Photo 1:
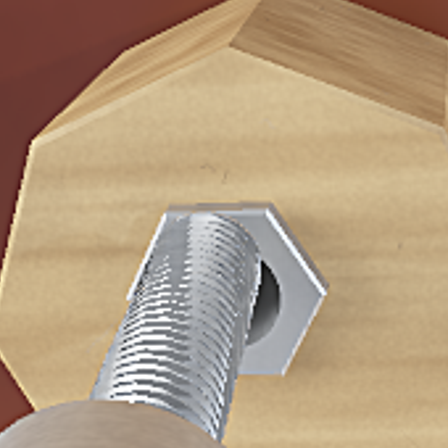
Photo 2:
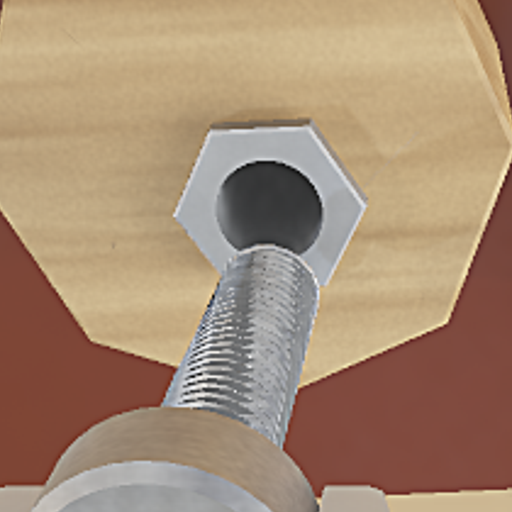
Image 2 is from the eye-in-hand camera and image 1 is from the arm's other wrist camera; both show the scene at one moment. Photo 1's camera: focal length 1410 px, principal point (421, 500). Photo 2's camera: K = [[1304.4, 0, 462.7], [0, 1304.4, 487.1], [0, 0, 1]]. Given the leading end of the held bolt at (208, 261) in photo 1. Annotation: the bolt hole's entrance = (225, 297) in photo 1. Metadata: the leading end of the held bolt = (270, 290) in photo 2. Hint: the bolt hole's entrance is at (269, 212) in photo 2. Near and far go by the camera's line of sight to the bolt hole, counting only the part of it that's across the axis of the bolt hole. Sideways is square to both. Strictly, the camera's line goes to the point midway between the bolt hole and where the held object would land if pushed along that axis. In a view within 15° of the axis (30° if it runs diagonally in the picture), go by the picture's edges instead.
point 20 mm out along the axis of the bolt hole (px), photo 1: (195, 367)
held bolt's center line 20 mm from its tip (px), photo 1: (181, 341)
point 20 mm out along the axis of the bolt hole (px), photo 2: (251, 279)
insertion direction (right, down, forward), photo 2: [-0.03, -0.54, 0.84]
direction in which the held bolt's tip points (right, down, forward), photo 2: [0.00, -0.50, 0.87]
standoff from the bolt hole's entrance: 7.3 mm
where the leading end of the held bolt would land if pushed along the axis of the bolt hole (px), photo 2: (276, 266)
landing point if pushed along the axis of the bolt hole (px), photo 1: (218, 239)
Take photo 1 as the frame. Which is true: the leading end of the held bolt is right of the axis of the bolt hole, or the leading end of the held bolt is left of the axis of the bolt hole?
left
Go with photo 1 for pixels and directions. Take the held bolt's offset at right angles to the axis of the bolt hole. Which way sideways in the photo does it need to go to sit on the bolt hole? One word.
right
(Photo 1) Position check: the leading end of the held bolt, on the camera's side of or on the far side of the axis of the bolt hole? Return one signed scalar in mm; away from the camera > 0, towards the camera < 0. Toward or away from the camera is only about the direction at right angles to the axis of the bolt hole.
-6.0
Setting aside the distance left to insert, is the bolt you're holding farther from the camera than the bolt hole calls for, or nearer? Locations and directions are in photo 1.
Nearer
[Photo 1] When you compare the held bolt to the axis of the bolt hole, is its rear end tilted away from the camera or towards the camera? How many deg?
1° away
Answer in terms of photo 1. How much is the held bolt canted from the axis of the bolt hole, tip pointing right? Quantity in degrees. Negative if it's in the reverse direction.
-3
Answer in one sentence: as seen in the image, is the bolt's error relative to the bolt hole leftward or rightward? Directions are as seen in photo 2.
Its error is rightward.
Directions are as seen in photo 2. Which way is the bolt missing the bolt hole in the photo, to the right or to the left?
It's missing it to the right.
